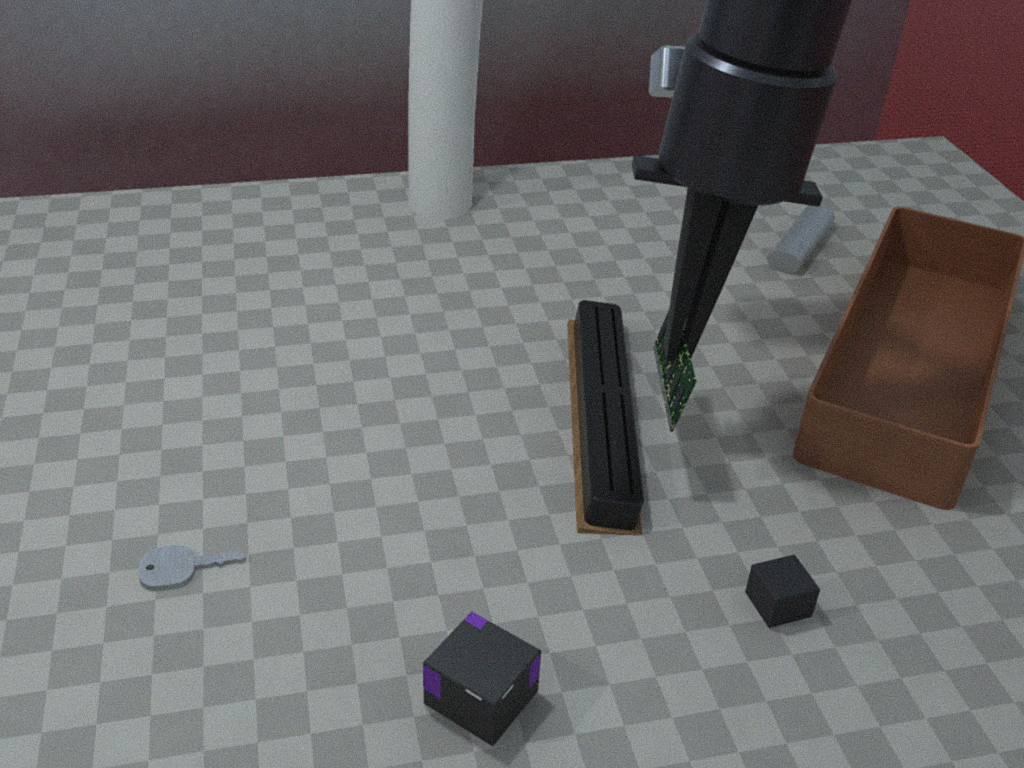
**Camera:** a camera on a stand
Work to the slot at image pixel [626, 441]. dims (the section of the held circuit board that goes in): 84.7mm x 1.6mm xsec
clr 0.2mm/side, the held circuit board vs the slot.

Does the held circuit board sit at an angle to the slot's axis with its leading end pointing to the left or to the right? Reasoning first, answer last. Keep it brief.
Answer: Leading end at (662, 386)
30 mm back along its center line: (682, 343)
If it were straight, that would be at (675, 343)
The difference has a component of 6.5 px to the right
At about 1.86 px/mm, that's 6.5 / 1.86 = 3.5 mm
Its tail end leans asin(3.5 / 30) = 7° that way, so its leading end points to the left
So: left
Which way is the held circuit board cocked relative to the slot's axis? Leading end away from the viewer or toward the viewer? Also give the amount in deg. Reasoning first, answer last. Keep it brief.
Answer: If it were straight, the held circuit board would be seen about 55° from end-on
It's seen about 60° from end-on
Its tail end leans 60 - 55 = 5° away from the viewer, so its leading end points toward the viewer
So: toward, 5 deg
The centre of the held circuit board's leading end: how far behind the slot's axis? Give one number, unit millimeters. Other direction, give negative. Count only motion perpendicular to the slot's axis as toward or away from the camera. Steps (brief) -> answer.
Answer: Leading end at (662, 386), slot at (626, 441)
Gap along the axis ≈ 26.4 mm
Pushed straight in, it lands at (651, 422)
Its miss has a component of 24.7 px away from the viewer
Scale that way ≈ 1.08 px/mm
Offset = 24.7 / 1.08 = 22.9 mm
So: 22.9
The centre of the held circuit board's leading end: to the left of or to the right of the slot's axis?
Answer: right
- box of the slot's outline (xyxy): [620, 396, 633, 491]
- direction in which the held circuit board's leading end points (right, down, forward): [-0.29, 0.79, 0.54]
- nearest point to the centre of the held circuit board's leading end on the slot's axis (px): (637, 404)
